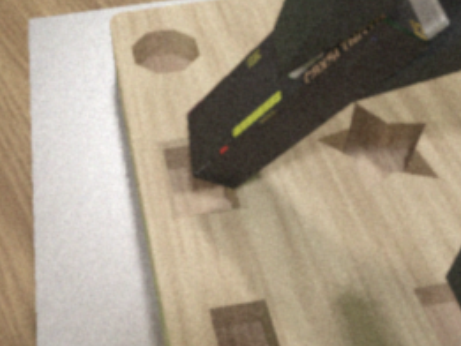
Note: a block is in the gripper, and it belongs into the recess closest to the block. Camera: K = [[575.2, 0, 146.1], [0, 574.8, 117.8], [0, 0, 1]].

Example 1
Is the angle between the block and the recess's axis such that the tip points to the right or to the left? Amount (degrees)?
left, 34.1°
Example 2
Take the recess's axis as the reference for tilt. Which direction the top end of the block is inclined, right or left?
It is inclined to the right.
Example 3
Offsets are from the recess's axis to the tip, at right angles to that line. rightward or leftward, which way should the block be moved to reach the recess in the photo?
leftward
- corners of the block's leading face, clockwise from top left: [186, 117], [222, 130], [230, 188], [192, 176]
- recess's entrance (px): [200, 173]
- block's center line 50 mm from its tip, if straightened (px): [214, 30]
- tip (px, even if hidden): [208, 152]
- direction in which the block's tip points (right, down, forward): [-0.52, 0.54, 0.66]
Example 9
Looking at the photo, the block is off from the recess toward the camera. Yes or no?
No
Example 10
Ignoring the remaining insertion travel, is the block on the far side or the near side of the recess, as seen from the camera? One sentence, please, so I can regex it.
It is on the far side.
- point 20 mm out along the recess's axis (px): [201, 132]
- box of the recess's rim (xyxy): [162, 136, 241, 213]
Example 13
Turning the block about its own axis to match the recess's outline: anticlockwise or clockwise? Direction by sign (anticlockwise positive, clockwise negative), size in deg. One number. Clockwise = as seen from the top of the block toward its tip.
5.5
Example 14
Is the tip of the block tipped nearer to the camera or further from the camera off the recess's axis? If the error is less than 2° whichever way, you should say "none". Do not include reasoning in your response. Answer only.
none
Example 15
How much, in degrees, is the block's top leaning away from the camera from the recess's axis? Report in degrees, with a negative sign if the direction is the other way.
-0.7
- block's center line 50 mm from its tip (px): [317, 59]
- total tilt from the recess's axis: 34.1°
